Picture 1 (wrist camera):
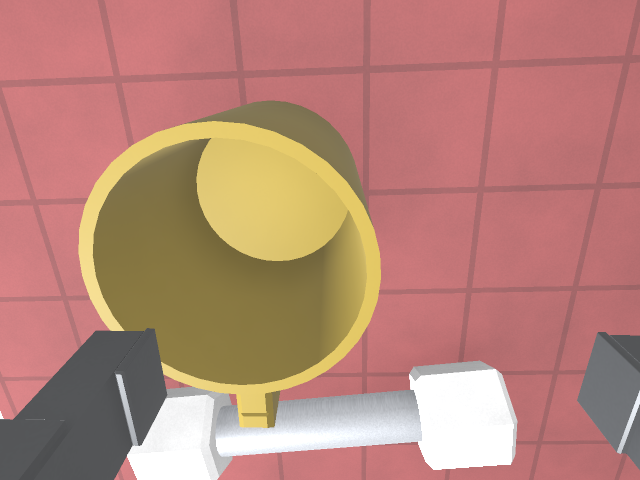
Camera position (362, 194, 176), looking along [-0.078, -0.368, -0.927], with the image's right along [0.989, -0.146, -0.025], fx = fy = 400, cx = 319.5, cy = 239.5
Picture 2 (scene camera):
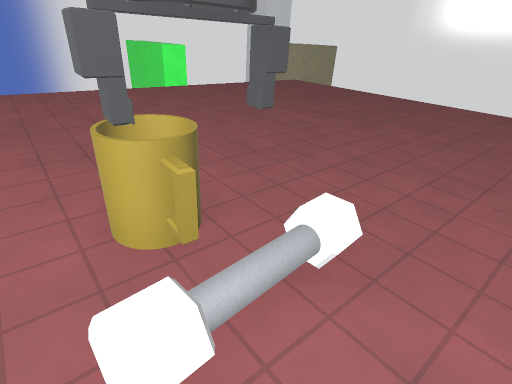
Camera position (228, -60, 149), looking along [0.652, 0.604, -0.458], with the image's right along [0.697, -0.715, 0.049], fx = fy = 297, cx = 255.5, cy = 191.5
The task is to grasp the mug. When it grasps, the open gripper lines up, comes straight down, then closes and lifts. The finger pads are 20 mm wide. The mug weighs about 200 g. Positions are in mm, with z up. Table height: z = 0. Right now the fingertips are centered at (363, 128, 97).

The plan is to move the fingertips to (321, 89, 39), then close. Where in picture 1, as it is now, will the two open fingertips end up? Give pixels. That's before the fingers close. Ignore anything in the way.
(147, 357) and (390, 360)

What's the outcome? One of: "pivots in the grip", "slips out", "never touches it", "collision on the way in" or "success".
success

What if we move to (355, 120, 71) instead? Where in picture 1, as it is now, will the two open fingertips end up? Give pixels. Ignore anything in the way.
(176, 331) and (506, 334)

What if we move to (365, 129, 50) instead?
(217, 272) and (512, 274)

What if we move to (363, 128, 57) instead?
(208, 284) and (514, 286)

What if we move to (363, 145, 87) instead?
(157, 283) and (569, 286)

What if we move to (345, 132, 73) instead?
(132, 306) and (477, 308)

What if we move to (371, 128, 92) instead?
(200, 346) and (609, 350)
